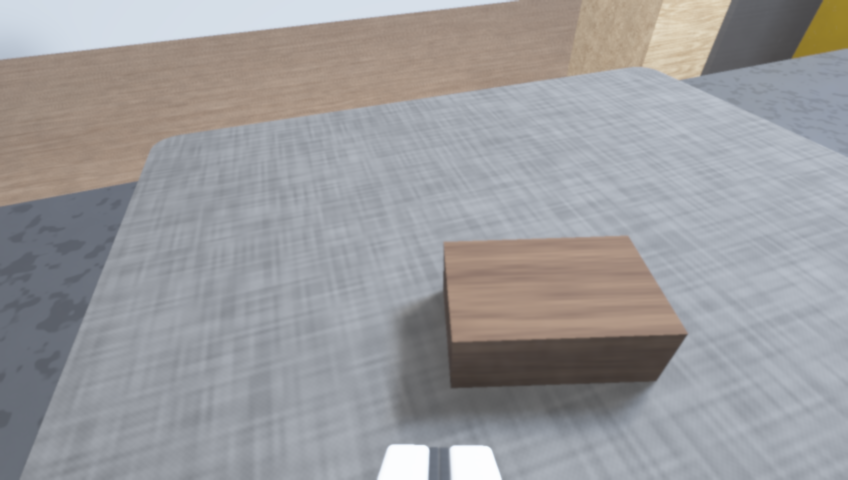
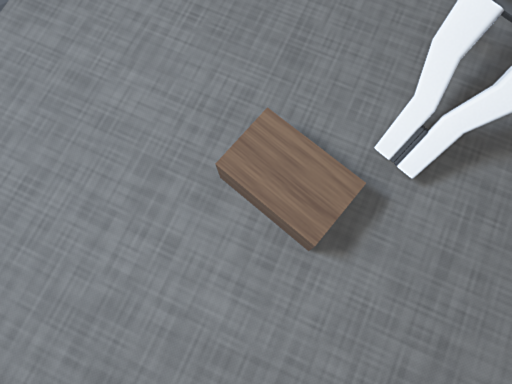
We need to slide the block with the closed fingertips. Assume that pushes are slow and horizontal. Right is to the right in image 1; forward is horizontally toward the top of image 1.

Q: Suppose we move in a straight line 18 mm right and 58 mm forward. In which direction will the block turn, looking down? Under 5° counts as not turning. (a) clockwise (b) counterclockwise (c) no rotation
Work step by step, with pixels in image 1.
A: The push goes from (438, 474) to (488, 284).
In image 1, it goes mostly up.
The center of mass is at (544, 307). Projected to the push's height, it's at (541, 316).
The push's line passes left of the center of mass.
Pushing up, left of the center of mass, turns it clockwise.
Answer: a

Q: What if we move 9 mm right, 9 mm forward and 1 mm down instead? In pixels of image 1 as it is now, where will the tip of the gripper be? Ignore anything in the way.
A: (475, 435)

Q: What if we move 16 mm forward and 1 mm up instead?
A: (437, 406)
